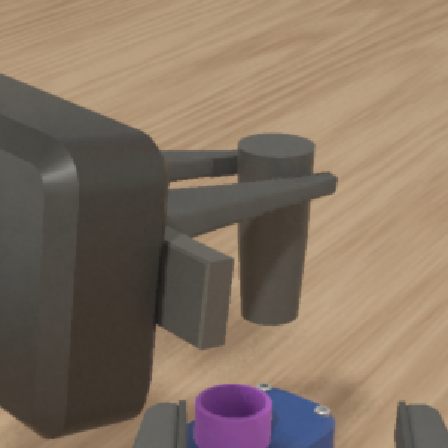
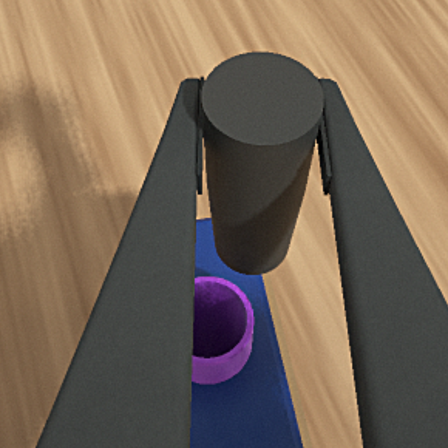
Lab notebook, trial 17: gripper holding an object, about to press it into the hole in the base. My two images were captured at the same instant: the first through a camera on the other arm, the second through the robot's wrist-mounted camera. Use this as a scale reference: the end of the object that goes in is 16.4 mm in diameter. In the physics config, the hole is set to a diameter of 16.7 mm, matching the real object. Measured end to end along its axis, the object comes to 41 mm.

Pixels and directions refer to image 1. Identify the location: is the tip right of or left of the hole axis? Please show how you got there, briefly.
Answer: Tip at (269, 313), hole at (233, 401)
Gap along the axis ≈ 26.4 mm
Pushed straight in, it lands at (265, 410)
Its miss has a component of 32.2 px right
Scale that way ≈ 3.99 px/mm
Offset = 32.2 / 3.99 = 8.1 mm
Answer: right

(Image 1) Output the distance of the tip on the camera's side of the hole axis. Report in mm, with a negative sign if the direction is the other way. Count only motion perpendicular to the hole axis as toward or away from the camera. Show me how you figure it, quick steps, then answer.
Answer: Image 1: tip at (269, 313), hole at (233, 401)
Image 2: tip at (251, 240), hole at (207, 318)
Let g be the gap along the axis, d the offset away from image 1's camera, and s the offset to the right in image 1
s ≈ 8.1 mm
In image 1 it looks 21.2 mm out along the axis: 0.88 g + 0.48 d - 0.01 s = 21.2
In image 2 it looks 8.4 mm across the axis (right is positive): -0.72 d + 0.69 s = 8.4
Solving: g = 26.3 mm, d = -3.9 mm
Answer: +3.9
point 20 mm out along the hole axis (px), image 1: (235, 329)
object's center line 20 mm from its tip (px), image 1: (272, 234)
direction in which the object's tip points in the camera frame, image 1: [-0.02, 0.86, 0.50]
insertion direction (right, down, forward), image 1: [-0.02, 0.86, 0.50]
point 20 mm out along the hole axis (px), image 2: (206, 273)
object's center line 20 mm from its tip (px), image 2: (256, 180)
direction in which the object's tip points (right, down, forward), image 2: [0.00, 0.65, 0.76]
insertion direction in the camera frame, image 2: [0.00, 0.65, 0.76]
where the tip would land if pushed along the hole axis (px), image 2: (247, 303)
